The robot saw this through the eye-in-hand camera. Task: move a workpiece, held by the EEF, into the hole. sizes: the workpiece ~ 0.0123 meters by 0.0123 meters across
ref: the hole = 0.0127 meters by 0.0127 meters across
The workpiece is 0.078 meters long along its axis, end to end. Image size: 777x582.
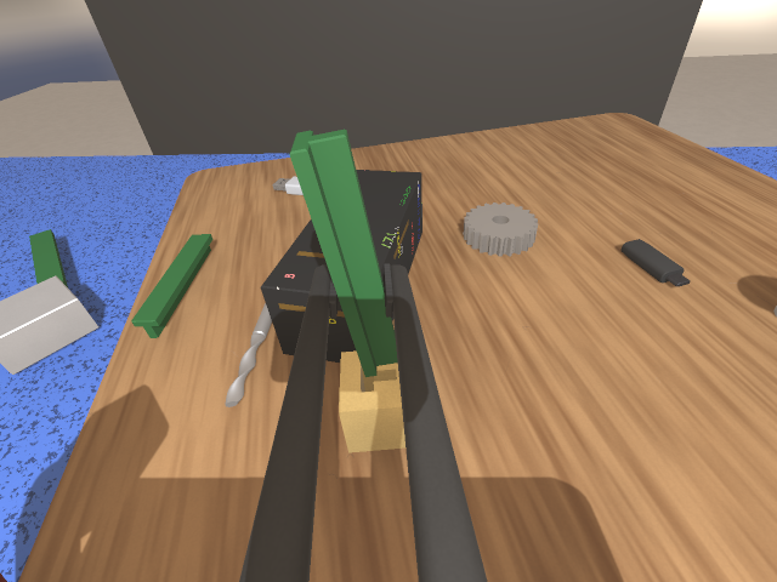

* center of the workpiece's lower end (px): [382, 361]
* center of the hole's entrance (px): [378, 375]
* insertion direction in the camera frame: [0.06, 0.76, 0.65]
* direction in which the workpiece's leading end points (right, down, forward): [0.17, 0.75, 0.64]
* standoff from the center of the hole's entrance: 7.7 mm
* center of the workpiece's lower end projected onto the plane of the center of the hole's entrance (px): [384, 375]
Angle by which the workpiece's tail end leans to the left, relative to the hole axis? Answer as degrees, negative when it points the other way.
6
